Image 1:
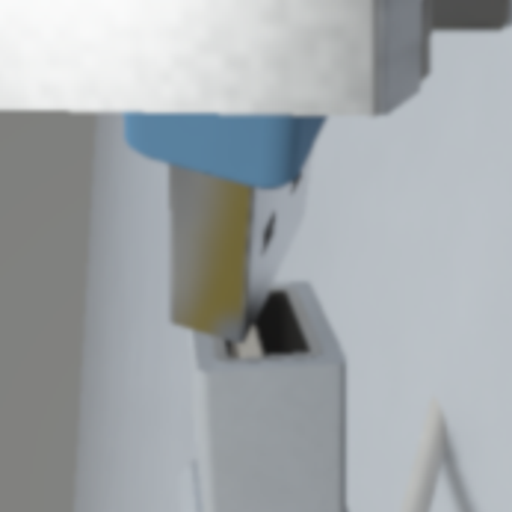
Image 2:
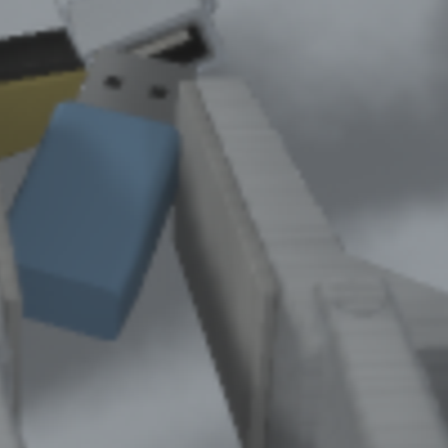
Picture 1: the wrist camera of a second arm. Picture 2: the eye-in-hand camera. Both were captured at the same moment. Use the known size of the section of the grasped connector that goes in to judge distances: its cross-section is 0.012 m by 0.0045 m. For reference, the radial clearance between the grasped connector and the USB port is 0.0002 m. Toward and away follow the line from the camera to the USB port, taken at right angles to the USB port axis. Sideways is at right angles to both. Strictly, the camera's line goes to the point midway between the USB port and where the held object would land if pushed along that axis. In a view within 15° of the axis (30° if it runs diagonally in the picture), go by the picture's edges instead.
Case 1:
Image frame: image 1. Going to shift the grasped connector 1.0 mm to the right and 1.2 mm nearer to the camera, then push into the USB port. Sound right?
Not yet. That move goes the wrong way. Swing the grasped connector's back end 4° to the left and 27° further from the camera, pivoting on its tip. Twist it 24° anticlockwise, as seen from its back end. Move the grasped connector 1.0 mm to the right and 1.2 mm further from the camera. Then guide it straight in.
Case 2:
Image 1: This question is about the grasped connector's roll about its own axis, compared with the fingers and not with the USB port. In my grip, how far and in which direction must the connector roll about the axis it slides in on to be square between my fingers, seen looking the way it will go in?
3° clockwise
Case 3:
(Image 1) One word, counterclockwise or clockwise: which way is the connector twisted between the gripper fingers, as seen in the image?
counterclockwise
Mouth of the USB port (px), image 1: (259, 321)
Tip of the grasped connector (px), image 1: (240, 268)
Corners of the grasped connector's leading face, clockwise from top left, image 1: (237, 196), (305, 215), (243, 347), (168, 326)
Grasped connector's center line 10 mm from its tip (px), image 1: (249, 126)
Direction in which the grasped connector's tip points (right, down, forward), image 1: [-0.07, 0.57, 0.82]
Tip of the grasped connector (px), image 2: (148, 69)
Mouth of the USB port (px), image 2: (155, 58)
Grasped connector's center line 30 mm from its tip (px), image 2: (73, 253)
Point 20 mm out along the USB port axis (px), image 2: (186, 147)
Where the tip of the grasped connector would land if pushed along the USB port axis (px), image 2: (143, 54)
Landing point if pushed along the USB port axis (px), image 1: (242, 328)
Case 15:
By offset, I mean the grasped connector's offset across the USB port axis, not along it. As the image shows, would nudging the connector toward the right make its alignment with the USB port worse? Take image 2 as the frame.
No
